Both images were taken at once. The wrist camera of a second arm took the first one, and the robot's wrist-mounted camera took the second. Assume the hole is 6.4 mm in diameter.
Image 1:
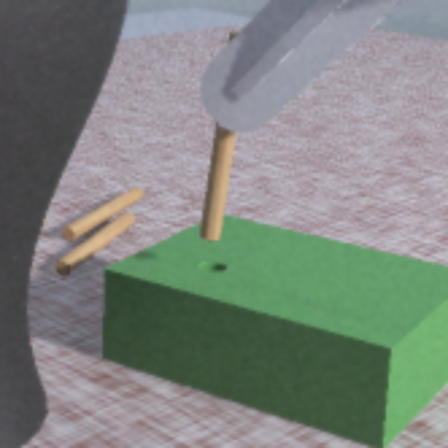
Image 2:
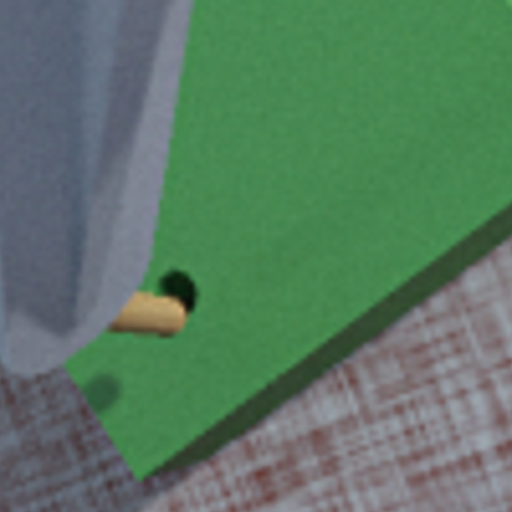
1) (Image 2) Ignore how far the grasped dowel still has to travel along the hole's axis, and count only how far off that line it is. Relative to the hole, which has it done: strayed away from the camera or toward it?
toward
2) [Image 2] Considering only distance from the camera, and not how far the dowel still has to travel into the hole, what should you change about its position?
Move it farther from the camera
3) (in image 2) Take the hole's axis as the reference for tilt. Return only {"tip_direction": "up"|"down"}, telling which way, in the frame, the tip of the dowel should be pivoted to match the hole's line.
{"tip_direction": "up"}
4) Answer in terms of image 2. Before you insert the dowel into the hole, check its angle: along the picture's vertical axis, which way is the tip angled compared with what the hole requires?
Down
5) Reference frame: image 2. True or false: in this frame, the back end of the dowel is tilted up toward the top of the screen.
True
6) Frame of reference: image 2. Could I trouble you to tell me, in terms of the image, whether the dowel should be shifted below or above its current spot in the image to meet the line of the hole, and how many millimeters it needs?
Above, 2.8 mm
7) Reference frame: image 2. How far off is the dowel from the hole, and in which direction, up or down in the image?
2.8 mm down
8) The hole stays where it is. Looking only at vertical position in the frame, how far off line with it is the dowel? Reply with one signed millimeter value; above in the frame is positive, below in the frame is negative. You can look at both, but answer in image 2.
-2.8 mm
